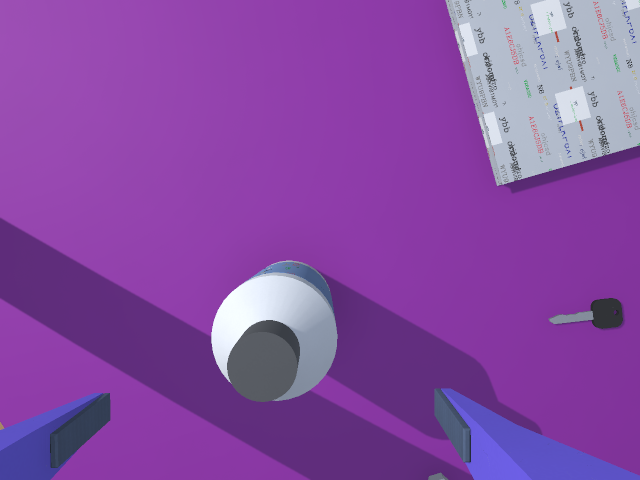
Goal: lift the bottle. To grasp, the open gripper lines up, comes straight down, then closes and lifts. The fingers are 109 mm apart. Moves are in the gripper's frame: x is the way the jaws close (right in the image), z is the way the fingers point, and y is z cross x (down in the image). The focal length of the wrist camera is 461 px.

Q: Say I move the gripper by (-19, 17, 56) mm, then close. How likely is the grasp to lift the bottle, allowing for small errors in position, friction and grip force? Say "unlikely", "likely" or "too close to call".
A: unlikely

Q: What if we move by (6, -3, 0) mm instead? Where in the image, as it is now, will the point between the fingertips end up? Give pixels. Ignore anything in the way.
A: (290, 396)

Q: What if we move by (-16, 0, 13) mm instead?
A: (231, 391)
